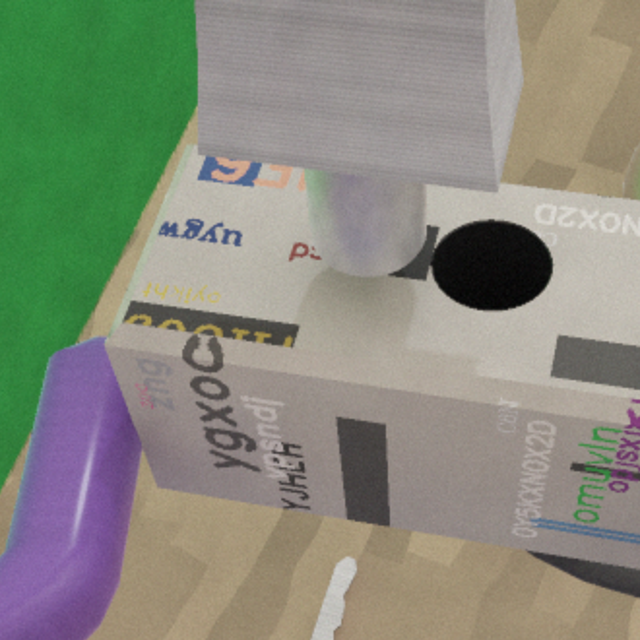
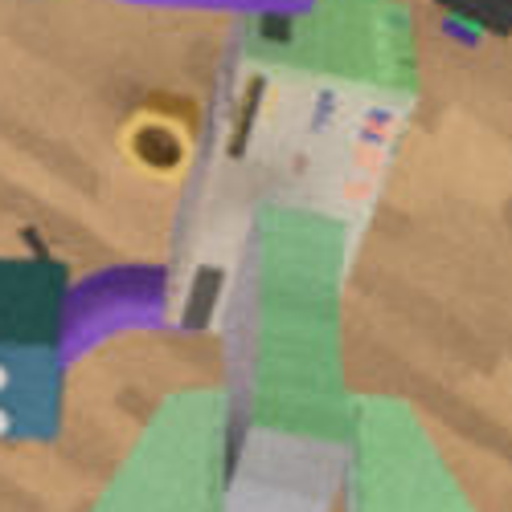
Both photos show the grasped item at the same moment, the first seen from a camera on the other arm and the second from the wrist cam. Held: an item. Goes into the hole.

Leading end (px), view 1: [369, 235]
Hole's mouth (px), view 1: [491, 264]
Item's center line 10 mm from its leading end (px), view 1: [361, 97]
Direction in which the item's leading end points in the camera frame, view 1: [0.04, 0.47, 0.88]
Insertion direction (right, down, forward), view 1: [0.04, 0.47, 0.88]
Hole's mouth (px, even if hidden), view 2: [281, 247]
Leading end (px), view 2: [282, 211]
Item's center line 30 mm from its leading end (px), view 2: [279, 447]
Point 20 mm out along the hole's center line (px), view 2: [279, 391]
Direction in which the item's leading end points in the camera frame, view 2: [0.06, -0.54, 0.84]
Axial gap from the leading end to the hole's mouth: 2.8 mm
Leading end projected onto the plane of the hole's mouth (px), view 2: [283, 193]
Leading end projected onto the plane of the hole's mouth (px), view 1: [370, 268]
